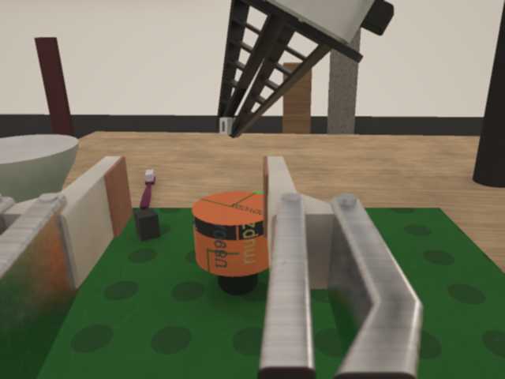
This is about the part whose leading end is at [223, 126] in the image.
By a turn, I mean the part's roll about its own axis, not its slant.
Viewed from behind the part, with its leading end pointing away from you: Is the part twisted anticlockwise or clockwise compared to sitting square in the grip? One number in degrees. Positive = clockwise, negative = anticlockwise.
28

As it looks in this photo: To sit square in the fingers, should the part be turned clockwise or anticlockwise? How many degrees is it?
Clockwise, 28°
